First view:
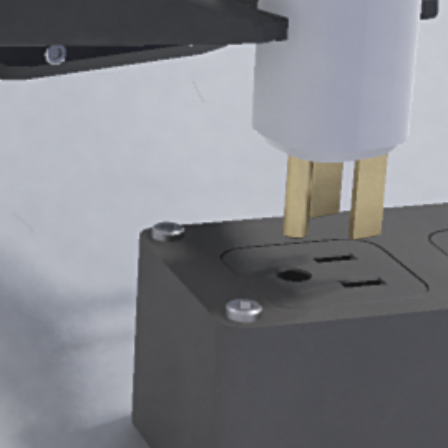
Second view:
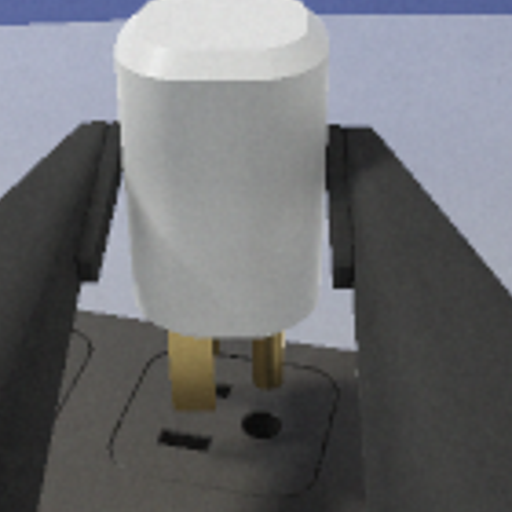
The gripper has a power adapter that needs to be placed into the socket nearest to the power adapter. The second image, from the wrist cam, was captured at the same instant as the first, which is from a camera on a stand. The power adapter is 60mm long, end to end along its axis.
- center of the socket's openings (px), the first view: (322, 272)
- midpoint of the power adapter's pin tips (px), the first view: (321, 230)
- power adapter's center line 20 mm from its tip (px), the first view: (329, 128)
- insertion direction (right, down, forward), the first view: [-0.01, 0.94, 0.35]
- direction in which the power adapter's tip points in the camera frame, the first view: [-0.01, 0.94, 0.35]
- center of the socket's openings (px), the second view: (226, 418)
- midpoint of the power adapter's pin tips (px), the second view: (230, 381)
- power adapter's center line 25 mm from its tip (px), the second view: (227, 249)
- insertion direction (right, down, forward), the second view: [0.00, 0.86, 0.51]
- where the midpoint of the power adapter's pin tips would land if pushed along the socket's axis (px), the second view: (231, 420)
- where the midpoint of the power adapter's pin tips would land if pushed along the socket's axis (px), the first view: (317, 272)
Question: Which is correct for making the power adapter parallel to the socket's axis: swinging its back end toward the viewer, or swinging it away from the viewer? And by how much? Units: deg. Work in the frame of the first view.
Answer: 0°
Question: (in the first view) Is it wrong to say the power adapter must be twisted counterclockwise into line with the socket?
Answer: Yes
